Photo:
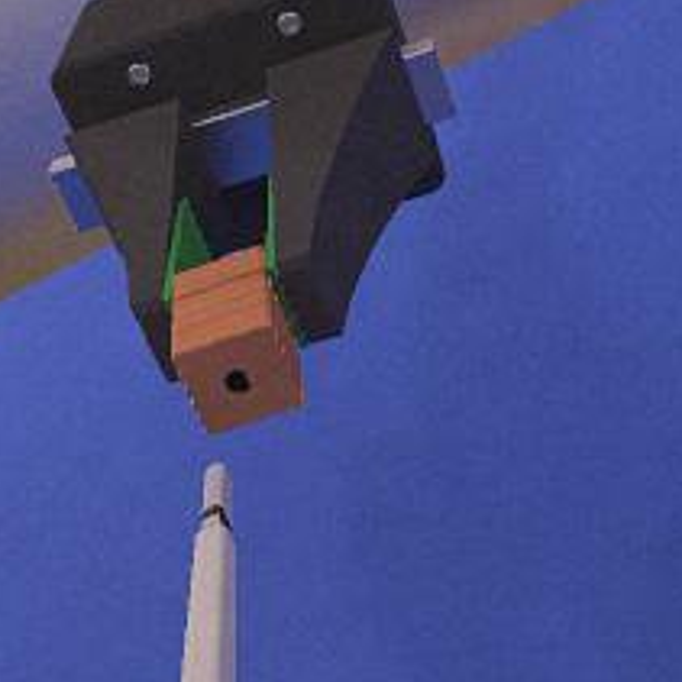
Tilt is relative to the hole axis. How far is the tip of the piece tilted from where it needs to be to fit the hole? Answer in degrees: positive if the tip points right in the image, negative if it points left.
+3°

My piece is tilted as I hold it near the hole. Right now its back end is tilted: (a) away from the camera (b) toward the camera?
b

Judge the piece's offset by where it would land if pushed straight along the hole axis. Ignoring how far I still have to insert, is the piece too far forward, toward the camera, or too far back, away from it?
It's too far forward.

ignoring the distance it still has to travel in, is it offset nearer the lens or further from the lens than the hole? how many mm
nearer the lens, 4.2 mm

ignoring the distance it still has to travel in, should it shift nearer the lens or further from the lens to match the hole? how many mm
further from the lens, 4.2 mm

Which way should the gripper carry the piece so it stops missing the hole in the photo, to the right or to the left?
It should carry it to the right.
